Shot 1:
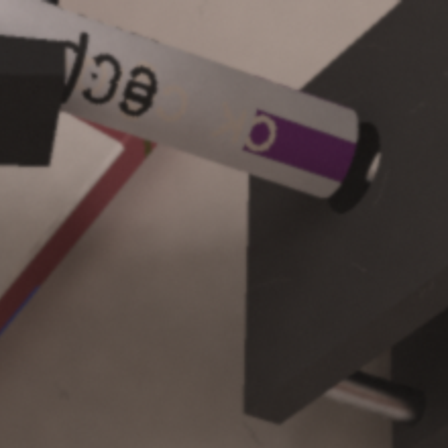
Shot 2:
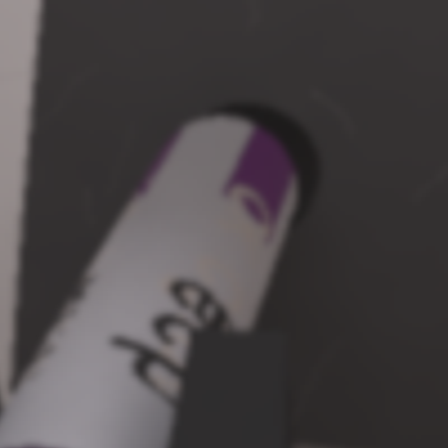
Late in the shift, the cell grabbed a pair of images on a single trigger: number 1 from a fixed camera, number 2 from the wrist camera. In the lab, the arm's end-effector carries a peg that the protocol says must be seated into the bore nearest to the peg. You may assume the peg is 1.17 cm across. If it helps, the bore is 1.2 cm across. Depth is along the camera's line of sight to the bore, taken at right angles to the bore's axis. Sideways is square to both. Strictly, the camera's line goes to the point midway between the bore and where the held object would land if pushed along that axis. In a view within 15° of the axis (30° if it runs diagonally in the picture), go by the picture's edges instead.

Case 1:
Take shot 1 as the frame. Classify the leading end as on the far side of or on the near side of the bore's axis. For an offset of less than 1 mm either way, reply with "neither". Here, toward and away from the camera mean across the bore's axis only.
far side

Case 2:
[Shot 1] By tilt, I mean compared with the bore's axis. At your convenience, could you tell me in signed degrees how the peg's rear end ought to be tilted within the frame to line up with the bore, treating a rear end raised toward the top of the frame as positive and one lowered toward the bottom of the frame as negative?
+2°

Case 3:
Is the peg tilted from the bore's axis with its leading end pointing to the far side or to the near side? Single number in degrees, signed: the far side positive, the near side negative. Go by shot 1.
-7

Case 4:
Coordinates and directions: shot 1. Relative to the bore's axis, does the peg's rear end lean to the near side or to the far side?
far side
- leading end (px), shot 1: (336, 153)
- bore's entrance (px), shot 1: (353, 167)
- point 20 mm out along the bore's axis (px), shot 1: (217, 115)
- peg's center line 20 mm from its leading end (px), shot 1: (191, 104)
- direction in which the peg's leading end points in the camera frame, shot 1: [0.88, 0.23, 0.42]
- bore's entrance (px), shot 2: (249, 171)
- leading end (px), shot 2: (226, 182)
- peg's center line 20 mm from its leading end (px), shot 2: (172, 295)
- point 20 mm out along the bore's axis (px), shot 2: (215, 254)
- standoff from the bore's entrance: 2.2 mm
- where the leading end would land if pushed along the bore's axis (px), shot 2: (229, 174)
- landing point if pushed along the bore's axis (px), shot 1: (350, 158)
